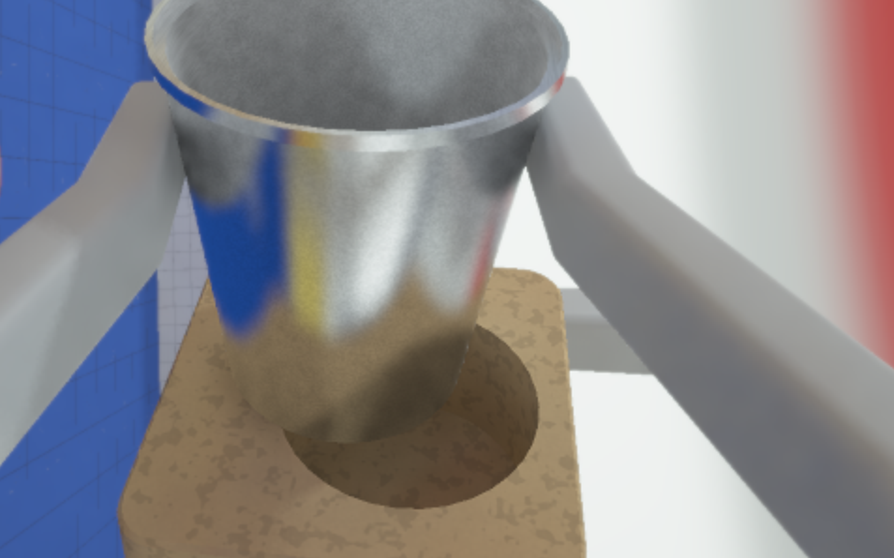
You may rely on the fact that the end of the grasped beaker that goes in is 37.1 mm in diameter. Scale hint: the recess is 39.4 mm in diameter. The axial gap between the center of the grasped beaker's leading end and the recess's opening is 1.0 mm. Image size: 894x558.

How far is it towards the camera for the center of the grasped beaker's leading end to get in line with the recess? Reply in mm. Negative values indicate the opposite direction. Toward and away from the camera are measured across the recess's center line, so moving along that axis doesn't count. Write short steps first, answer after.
Tip at [345, 348], recess at [407, 395]
Gap along the axis ≈ 1.0 mm
Pushed straight in, it lands at [345, 353]
Its miss has a component of 41.7 px farther from the camera
Scale that way ≈ 4.81 px/mm
Offset = 41.7 / 4.81 = 8.7 mm
Final answer: 8.7
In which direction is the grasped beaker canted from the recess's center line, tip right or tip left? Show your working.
Tip at [345, 348]
50 mm back along its center line: [355, 73]
If it were straight, that would be at [338, 73]
The difference has a component of 16.6 px right
At about 7.33 px/mm, that's 16.6 / 7.33 = 2.3 mm
Its rear end leans asin(2.3 / 50) = 3° that way, so its tip points left
Final answer: Left
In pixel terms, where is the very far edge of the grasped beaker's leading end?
[347, 272]
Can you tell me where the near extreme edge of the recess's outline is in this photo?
[412, 508]
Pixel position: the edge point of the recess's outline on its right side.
[537, 396]
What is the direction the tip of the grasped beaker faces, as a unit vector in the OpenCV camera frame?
[-0.03, 0.89, 0.45]
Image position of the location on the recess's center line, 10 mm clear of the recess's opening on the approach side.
[408, 346]
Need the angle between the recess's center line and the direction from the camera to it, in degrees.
43
